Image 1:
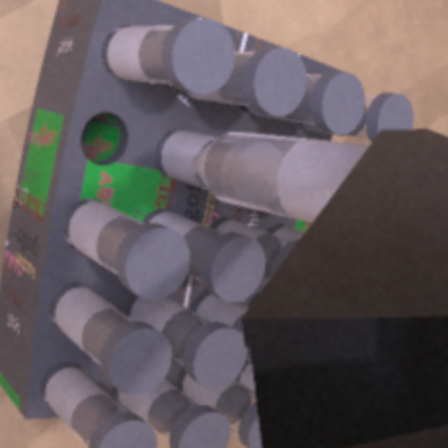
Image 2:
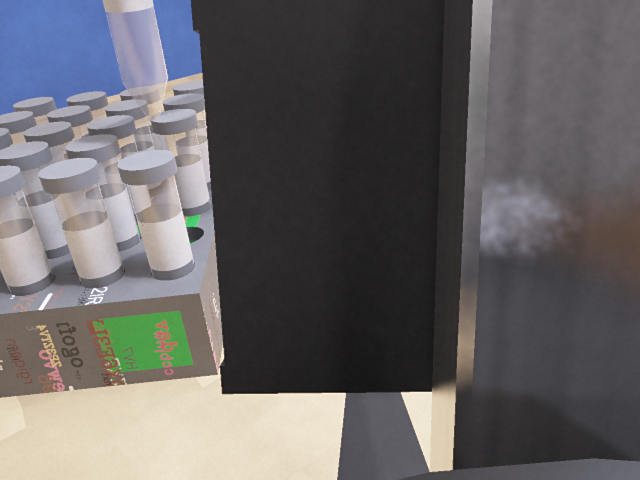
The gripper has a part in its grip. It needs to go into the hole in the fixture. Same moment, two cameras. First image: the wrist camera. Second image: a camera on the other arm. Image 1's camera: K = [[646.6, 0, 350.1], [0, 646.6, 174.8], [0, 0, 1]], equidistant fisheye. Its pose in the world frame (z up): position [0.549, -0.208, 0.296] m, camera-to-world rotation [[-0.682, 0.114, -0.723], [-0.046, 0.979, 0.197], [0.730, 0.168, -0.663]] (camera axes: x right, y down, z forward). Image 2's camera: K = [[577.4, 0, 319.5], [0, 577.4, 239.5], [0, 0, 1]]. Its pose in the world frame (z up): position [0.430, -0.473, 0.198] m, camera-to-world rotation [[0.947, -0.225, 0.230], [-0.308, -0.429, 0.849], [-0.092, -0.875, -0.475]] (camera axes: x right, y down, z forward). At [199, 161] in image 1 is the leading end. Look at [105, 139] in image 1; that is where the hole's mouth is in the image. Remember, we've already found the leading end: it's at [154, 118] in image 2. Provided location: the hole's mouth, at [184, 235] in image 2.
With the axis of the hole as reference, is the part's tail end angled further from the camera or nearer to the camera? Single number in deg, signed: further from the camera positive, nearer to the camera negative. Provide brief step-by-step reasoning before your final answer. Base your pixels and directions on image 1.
If it were straight, the part would be seen about 35° from end-on
It's seen about 34° from end-on
Its tail end leans 35 - 34 = 1° nearer to the camera, so its leading end points further from the camera
So: -1

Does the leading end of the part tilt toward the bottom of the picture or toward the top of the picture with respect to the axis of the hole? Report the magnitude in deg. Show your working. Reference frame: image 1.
Leading end at [199, 161]
50 mm back along its center line: [300, 178]
If it were straight, that would be at [301, 189]
The difference has a component of 10.2 px toward the top of the picture
At about 3.68 px/mm, that's 10.2 / 3.68 = 2.8 mm
Its tail end leans asin(2.8 / 50) = 3° that way, so its leading end points toward the bottom of the picture
So: 3° down

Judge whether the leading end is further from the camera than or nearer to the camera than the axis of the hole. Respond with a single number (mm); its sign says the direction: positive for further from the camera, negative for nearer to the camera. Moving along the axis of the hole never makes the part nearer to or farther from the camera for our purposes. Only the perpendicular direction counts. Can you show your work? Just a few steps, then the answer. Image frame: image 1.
Image 1: leading end at [199, 161], hole at [105, 139]
Image 2: leading end at [154, 118], hole at [184, 235]
Let g be the gap along the axis, d the offset away from image 1's camera, and s the offset downward in image 1
s ≈ -1.4 mm
In image 1 it looks 32.0 mm out along the axis: 0.45 g + 0.89 d + 0.01 s = 32.0
In image 2 it looks 61.9 mm out along the axis: 0.9 g + 0.14 d + 0.41 s = 61.9
Solving: g = 69.3 mm, d = 0.9 mm
So: +0.9
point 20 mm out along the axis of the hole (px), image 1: [126, 145]
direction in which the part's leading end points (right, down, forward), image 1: [-0.72, -0.11, 0.68]
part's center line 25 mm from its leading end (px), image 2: [143, 69]
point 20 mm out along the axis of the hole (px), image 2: [177, 204]
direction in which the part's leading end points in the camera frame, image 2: [0.06, 0.85, 0.52]
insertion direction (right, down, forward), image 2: [0.09, 0.87, 0.48]
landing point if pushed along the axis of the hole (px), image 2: [181, 237]
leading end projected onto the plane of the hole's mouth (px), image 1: [108, 136]
